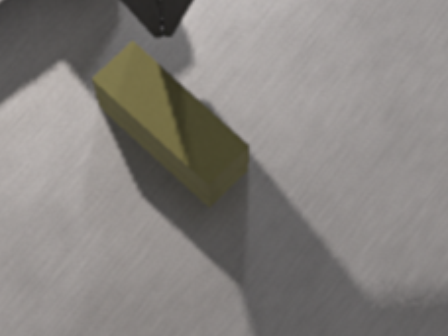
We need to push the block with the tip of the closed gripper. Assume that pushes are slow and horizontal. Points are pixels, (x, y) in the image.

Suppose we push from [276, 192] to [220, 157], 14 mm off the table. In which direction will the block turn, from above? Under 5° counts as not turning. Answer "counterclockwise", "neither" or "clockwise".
neither
